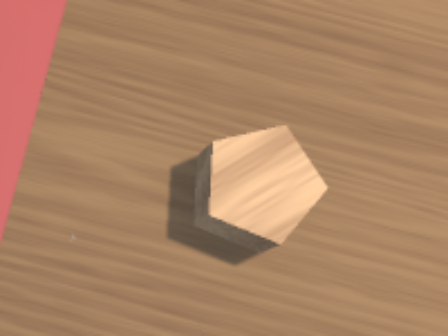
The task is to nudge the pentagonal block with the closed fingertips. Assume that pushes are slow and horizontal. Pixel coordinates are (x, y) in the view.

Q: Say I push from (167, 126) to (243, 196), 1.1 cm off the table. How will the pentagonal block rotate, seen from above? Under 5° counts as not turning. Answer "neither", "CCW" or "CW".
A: CCW
